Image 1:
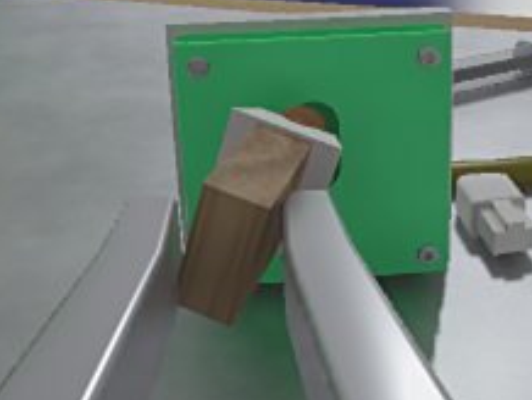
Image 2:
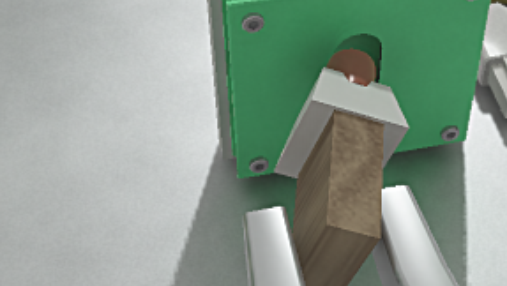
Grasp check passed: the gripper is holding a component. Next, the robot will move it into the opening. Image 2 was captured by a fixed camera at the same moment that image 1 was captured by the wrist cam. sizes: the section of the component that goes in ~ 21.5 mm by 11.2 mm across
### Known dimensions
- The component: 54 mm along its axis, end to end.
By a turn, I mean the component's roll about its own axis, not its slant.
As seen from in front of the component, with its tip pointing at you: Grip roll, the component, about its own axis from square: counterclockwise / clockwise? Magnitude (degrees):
19° counterclockwise
